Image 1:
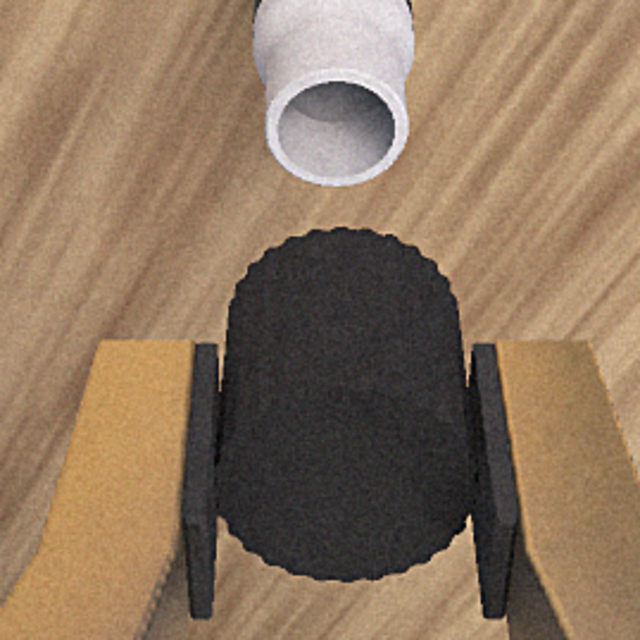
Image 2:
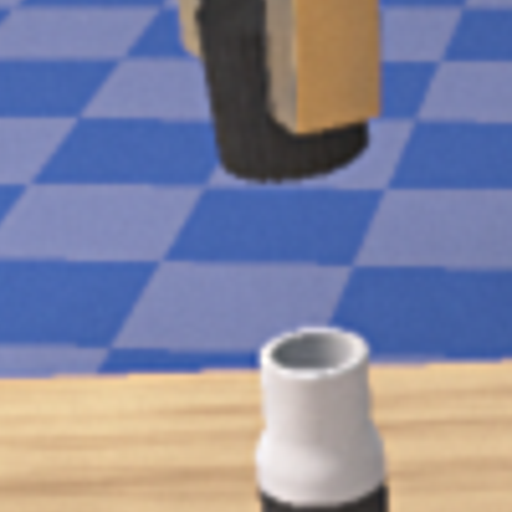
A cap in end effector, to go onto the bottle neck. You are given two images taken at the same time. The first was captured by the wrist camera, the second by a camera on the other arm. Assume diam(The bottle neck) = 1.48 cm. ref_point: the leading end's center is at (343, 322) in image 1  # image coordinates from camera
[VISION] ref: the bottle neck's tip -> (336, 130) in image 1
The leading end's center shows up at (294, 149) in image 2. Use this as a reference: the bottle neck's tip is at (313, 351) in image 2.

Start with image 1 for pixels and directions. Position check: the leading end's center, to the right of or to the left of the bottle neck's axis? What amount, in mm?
0.1 mm right

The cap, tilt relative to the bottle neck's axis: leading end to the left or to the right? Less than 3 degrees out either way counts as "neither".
neither

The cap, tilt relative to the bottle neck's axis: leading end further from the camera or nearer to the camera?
Further

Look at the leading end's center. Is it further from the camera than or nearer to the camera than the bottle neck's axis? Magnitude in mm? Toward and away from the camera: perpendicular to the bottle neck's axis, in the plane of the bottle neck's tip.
0.7 mm nearer

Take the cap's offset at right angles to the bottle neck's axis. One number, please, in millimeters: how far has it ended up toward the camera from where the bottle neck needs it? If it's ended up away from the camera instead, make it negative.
+0.7 mm

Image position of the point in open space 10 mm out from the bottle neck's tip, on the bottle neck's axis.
(338, 190)

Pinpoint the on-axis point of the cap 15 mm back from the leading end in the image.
(344, 441)

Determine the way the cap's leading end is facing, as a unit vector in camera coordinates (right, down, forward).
[0.02, -0.55, 0.83]

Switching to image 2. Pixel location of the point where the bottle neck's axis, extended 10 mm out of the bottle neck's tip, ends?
(309, 285)

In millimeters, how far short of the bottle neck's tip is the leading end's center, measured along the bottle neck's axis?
29.6 mm

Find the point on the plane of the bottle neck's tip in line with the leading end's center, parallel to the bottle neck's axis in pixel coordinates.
(308, 353)

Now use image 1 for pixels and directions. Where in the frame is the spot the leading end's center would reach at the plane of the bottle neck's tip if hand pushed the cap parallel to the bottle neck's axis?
(336, 125)

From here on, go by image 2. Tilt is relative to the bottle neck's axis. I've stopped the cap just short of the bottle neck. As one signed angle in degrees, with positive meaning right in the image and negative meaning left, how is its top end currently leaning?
-4°

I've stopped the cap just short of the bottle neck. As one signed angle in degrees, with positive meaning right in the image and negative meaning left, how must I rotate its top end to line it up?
4°
